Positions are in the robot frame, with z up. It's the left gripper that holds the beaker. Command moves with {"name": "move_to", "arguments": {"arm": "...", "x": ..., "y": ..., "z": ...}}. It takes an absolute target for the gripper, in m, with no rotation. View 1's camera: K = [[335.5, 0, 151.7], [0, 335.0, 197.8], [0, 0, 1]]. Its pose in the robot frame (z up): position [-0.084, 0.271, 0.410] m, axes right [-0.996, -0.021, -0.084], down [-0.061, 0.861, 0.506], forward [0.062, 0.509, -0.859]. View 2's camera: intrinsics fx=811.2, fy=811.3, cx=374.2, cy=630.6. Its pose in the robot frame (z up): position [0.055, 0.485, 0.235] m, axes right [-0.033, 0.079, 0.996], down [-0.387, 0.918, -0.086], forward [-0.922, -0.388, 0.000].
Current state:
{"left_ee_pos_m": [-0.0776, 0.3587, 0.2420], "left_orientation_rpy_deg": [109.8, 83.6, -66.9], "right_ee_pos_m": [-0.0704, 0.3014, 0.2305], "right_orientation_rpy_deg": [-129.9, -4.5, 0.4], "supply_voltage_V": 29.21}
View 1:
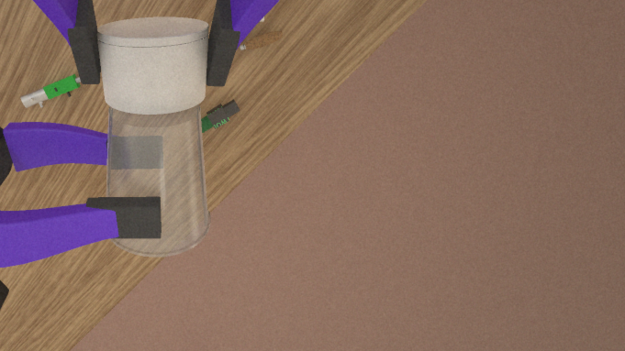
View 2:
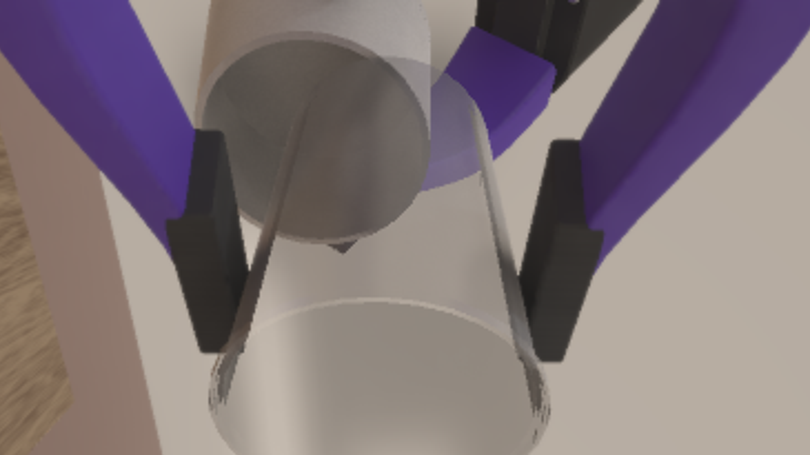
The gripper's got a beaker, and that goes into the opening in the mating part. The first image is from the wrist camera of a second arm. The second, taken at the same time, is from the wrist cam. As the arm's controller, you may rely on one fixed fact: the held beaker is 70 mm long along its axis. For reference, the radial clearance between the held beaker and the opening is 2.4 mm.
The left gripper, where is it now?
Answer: [-0.0776, 0.3587, 0.2420]

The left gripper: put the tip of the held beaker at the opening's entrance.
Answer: {"name": "move_to", "arguments": {"arm": "left", "x": -0.0765, "y": 0.3564, "z": 0.2251}}

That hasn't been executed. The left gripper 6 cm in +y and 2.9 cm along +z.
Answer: {"name": "move_to", "arguments": {"arm": "left", "x": -0.0776, "y": 0.4187, "z": 0.2710}}
